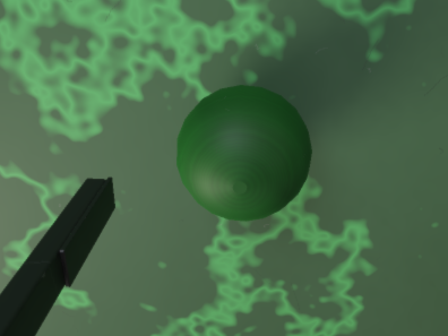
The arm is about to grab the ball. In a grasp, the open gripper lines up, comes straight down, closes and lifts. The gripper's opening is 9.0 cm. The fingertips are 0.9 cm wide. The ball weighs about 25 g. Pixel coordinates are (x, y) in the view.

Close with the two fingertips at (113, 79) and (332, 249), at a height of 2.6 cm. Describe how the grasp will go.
It's held firmly, and lifts cleanly.
